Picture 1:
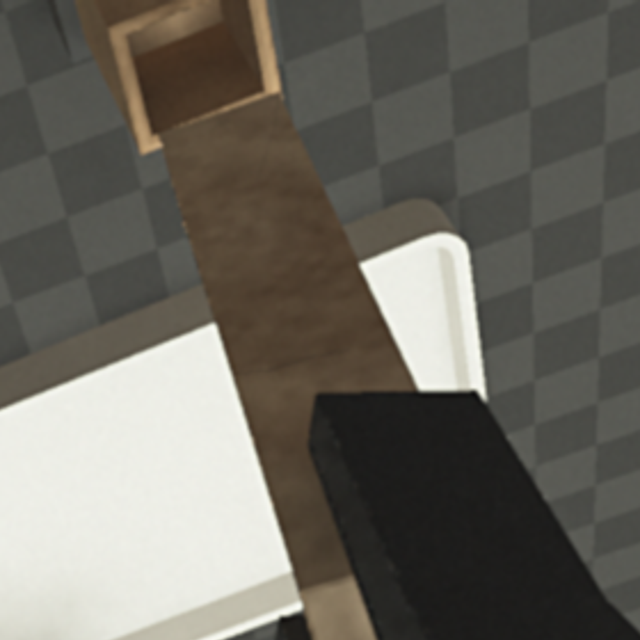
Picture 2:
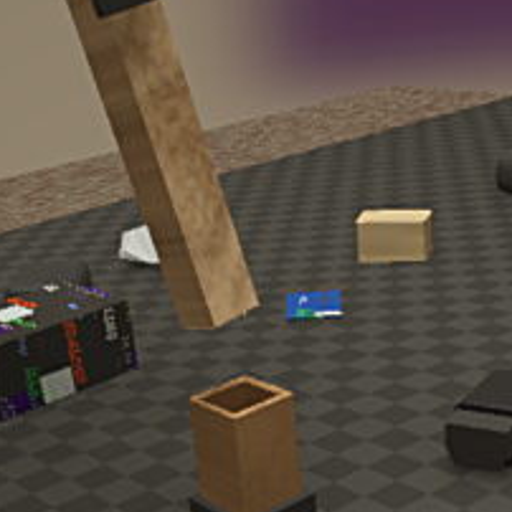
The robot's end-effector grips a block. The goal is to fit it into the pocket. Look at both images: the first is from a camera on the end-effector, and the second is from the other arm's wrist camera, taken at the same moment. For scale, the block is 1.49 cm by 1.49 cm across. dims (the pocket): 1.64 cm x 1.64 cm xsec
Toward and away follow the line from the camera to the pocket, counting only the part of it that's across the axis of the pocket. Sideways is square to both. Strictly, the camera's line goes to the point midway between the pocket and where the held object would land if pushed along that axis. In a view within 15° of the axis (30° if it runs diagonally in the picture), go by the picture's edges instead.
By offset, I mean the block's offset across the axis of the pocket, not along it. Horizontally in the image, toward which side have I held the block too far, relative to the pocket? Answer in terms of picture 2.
The left.
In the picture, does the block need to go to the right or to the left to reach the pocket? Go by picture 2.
It needs to go to the right.
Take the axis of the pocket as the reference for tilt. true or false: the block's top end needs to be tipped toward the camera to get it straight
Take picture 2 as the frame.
true
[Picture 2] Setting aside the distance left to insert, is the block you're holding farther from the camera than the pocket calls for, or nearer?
Nearer
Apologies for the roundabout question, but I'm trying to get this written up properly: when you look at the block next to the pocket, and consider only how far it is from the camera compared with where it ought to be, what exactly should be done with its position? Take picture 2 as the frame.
Move it farther from the camera
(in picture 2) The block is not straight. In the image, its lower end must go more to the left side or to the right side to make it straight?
left
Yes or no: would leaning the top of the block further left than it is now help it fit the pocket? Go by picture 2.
no
